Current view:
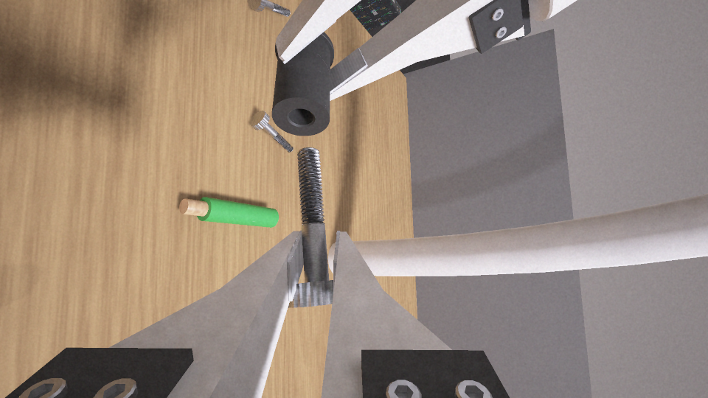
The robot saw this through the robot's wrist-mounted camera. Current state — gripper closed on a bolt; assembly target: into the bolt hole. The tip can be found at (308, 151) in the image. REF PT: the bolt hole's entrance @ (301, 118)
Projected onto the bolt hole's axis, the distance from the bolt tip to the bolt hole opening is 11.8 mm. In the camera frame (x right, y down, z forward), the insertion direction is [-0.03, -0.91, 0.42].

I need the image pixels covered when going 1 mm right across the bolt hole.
2.8

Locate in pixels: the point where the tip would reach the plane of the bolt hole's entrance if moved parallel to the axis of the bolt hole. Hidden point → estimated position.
(309, 125)

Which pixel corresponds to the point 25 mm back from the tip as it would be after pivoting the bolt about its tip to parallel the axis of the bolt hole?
(305, 217)

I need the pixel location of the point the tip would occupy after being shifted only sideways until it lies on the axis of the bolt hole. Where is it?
(299, 145)

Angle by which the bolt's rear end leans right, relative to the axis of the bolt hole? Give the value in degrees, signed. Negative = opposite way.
6.0

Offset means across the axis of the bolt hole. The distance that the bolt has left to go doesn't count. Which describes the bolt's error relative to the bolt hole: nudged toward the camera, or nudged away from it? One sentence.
It's nudged away from the camera.

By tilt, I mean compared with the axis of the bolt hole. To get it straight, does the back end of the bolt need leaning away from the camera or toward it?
Toward the camera

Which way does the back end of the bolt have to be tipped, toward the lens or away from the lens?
Toward the lens

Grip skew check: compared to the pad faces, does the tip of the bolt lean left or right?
Left
